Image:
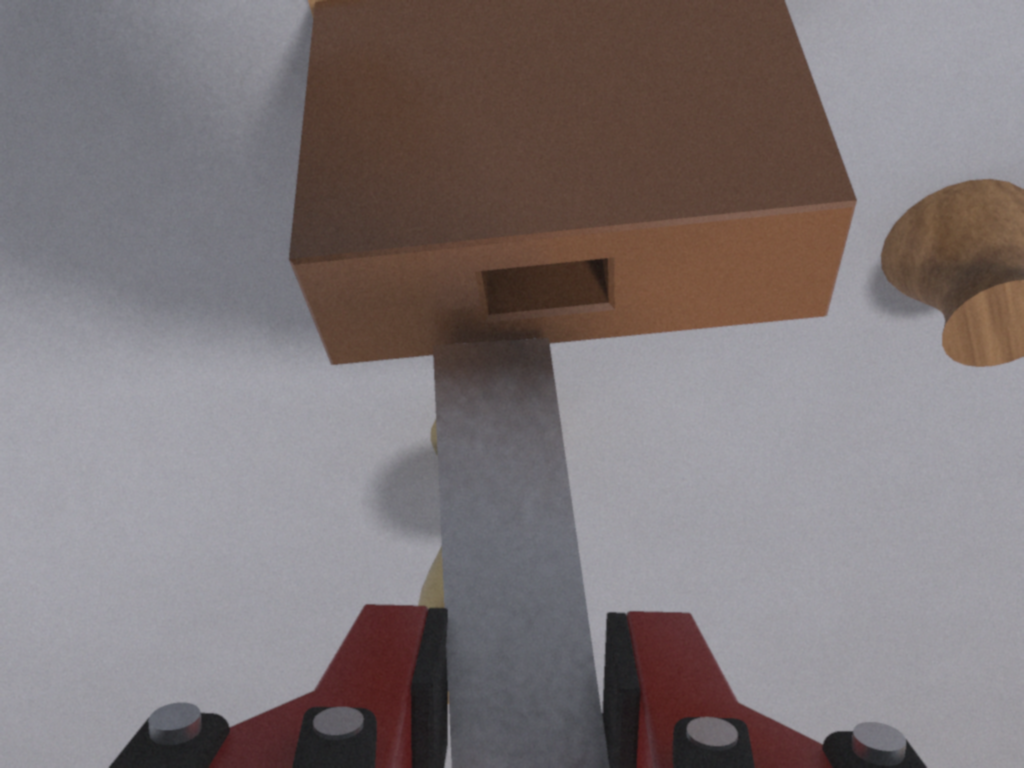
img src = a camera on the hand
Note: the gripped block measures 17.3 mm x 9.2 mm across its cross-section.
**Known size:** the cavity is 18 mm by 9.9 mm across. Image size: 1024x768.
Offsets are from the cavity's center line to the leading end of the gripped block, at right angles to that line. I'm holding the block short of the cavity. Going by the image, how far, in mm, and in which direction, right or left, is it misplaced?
9.0 mm, left
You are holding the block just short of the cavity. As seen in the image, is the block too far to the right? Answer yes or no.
No
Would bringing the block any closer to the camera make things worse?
No
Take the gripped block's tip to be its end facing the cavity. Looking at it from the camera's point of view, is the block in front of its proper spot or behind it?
behind
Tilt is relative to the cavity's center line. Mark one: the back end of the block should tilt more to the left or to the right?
left
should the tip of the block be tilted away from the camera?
no
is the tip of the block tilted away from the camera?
yes
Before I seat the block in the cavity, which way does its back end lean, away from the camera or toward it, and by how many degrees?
Toward the camera, by 3 degrees.
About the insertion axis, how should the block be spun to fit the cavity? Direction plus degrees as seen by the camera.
CCW 5°
